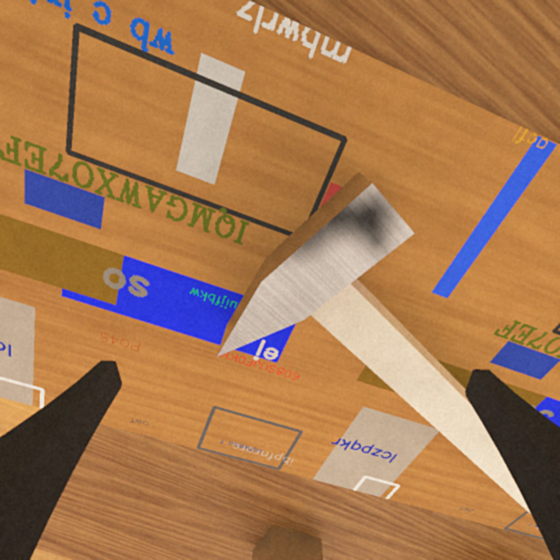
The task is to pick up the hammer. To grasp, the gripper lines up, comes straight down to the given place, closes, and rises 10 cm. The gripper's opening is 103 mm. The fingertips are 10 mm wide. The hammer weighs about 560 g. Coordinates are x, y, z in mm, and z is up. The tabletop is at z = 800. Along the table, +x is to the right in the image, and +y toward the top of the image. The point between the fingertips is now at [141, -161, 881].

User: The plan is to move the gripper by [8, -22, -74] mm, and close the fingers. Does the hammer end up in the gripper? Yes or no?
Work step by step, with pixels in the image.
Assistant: Open fingertips: [209, 305] and [404, 309]
Their height above the table: 7 mm
Way in: clear.
The fingers overlap it by 20 mm from their tips.
They meet a corner or a slope.
That's too steep for friction to hold.
Answer: No
